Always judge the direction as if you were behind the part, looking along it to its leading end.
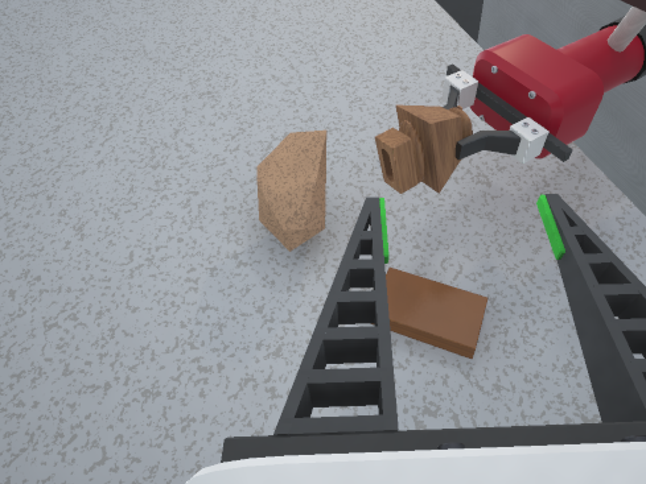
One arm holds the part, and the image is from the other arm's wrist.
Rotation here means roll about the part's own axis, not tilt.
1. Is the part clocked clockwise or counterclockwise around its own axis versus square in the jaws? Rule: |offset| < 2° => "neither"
clockwise

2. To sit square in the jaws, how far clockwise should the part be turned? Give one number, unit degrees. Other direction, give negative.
-14
